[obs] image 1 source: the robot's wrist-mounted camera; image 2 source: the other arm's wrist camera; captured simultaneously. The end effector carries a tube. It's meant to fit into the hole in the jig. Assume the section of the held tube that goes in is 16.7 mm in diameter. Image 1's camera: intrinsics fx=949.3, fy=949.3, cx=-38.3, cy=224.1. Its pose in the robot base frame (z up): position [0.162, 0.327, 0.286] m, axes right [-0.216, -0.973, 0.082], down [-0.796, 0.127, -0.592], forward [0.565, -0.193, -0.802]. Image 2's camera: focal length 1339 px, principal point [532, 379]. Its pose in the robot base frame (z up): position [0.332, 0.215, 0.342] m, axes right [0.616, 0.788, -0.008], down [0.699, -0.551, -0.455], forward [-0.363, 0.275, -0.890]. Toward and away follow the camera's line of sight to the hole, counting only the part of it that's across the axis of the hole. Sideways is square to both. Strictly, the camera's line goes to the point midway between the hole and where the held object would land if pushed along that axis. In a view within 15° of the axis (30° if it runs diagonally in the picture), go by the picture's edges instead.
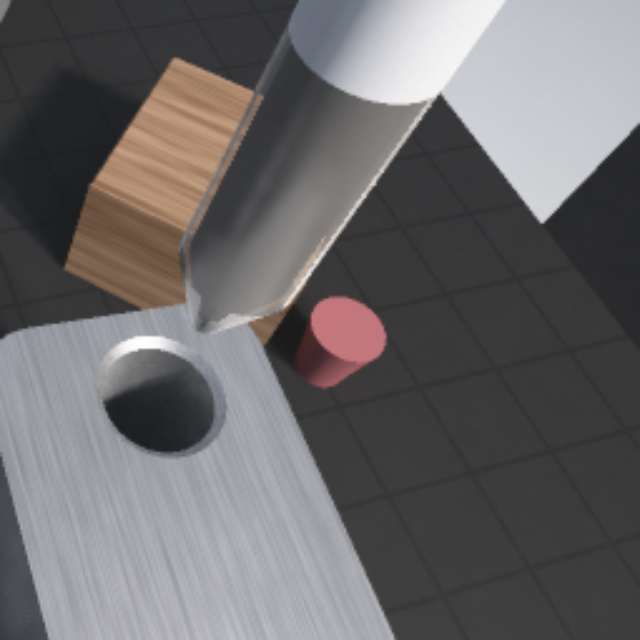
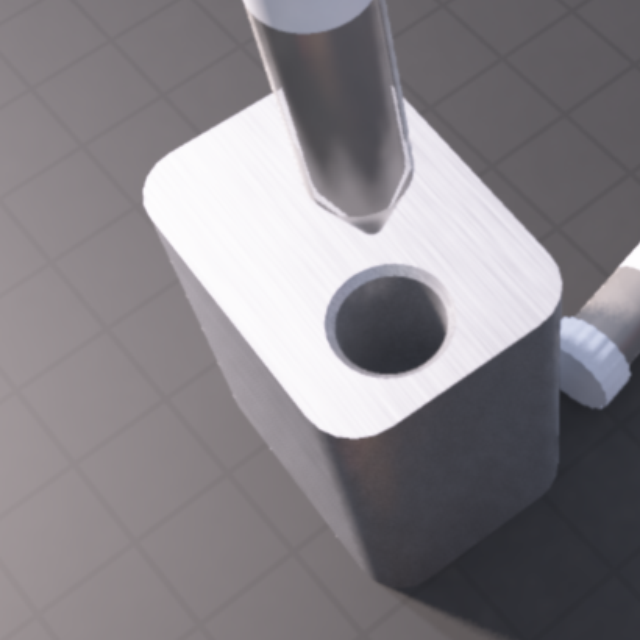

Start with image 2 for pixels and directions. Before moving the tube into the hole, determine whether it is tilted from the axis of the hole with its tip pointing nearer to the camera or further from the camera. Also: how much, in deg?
Further, 1.3°
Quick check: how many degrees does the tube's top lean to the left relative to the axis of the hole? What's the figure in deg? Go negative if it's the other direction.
+1.3
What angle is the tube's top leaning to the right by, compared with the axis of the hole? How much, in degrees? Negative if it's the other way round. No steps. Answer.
-1.3
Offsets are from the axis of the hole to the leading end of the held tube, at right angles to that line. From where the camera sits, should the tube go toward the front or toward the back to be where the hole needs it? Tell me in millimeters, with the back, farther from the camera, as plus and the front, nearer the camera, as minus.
-1.7 mm
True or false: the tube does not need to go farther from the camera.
True
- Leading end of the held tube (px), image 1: [204, 322]
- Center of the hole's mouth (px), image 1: [160, 394]
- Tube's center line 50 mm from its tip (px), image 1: [348, 80]
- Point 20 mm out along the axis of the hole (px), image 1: [192, 337]
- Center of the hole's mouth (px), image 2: [390, 319]
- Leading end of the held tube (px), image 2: [371, 223]
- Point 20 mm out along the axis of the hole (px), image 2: [377, 258]
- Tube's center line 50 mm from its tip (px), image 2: [317, 6]
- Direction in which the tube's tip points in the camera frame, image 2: [0.03, 0.43, 0.90]
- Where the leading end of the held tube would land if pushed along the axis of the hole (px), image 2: [389, 311]
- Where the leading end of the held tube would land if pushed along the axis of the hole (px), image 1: [158, 403]
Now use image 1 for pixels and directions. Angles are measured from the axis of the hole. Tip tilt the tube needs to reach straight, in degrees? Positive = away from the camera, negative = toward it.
+1.6°
